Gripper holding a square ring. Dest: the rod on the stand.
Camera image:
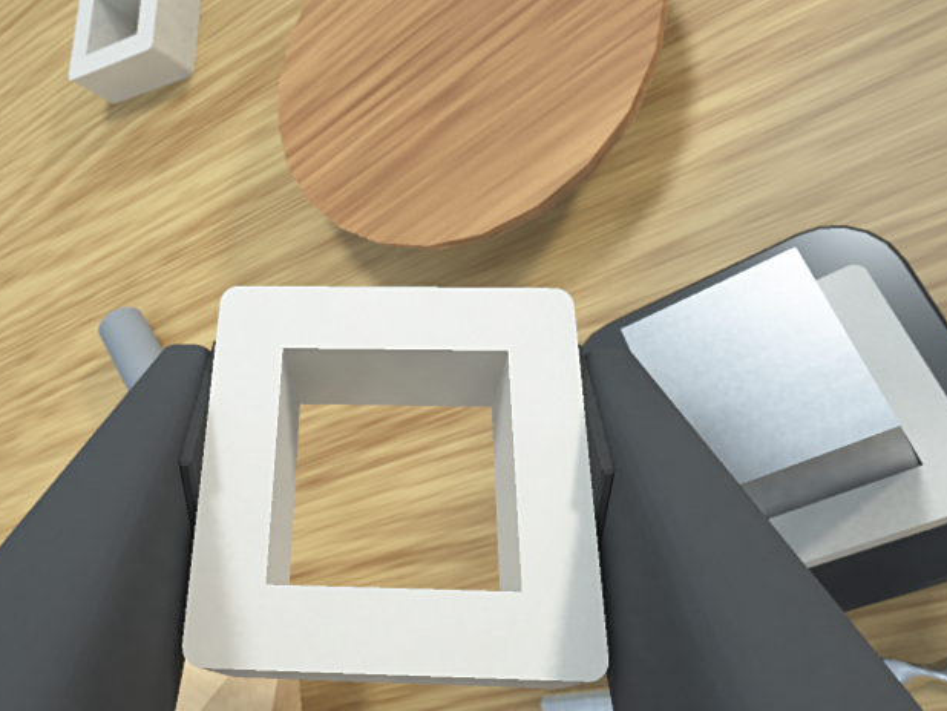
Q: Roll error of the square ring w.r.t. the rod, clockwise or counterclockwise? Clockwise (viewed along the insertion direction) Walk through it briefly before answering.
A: Across its bottom, its midline runs from (234, 499) to (558, 506)
Matched to the rod, that would run from (236, 547) to (548, 459)
So it's rolled about 17° clockwise
So: Clockwise
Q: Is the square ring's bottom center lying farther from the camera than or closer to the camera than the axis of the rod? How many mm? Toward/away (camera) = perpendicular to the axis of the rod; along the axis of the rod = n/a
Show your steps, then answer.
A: Bottom at (394, 502), rod at (747, 372)
Gap along the axis ≈ 19.2 mm
Pushed straight on, it lands at (470, 512)
Its miss has a component of 224.8 px farther from the camera
Scale that way ≈ 8.19 px/mm
Offset = 224.8 / 8.19 = 27.4 mm
So: 27.4 mm farther
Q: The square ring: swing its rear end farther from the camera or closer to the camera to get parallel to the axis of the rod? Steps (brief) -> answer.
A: Bottom at (394, 502)
10 mm back along its center line: (394, 481)
If it were straight, that would be at (345, 496)
The difference has a component of 34.2 px closer to the camera
At about 8.31 px/mm, that's 34.2 / 8.31 = 4.1 mm
Its rear end leans asin(4.1 / 10) = 24° that way, so its bottom points farther from the camera
So: Farther
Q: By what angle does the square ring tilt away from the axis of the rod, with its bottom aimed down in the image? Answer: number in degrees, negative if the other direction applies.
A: +19
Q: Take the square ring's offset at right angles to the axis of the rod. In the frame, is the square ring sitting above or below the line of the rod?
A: Below
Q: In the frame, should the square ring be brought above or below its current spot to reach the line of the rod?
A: Above
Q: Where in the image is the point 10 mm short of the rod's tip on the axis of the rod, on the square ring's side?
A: (728, 355)
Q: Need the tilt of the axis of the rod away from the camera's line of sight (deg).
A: 14
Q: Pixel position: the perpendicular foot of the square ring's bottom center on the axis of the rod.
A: (708, 337)
